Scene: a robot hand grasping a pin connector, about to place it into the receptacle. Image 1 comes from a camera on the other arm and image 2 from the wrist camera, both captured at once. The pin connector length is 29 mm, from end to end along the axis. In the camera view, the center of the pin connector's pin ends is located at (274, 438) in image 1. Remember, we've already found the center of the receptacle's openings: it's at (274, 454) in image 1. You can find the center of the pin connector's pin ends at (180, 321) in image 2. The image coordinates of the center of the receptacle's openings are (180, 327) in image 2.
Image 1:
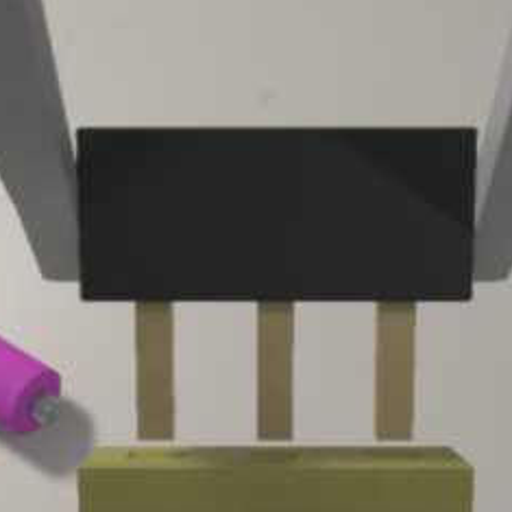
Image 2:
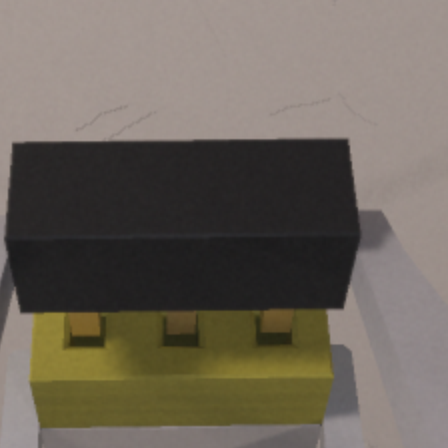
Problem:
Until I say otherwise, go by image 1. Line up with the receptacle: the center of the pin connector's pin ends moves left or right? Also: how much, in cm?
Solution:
0.00 cm

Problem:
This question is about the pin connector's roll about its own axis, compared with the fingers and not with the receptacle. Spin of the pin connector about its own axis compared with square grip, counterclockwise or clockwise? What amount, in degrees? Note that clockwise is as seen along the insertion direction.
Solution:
0 degrees

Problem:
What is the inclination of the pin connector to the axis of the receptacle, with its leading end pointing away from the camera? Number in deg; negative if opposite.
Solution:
0

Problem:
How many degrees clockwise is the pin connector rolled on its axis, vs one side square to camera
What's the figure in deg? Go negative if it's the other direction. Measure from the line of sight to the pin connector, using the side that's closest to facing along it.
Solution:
-1

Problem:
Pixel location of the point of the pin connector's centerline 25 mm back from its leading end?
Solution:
(275, 181)

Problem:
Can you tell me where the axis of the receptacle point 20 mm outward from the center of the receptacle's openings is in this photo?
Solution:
(275, 251)

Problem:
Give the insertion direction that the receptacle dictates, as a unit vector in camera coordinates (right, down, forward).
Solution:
[0.00, 0.98, 0.20]

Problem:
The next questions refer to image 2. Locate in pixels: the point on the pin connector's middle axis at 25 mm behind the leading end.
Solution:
(181, 209)

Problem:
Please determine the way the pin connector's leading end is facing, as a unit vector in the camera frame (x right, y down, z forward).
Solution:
[0.00, 0.57, 0.82]

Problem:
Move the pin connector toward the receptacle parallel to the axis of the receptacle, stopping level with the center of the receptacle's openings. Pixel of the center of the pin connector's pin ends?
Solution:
(180, 327)

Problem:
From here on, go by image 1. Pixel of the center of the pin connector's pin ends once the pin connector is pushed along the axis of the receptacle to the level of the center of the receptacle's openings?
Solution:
(274, 454)
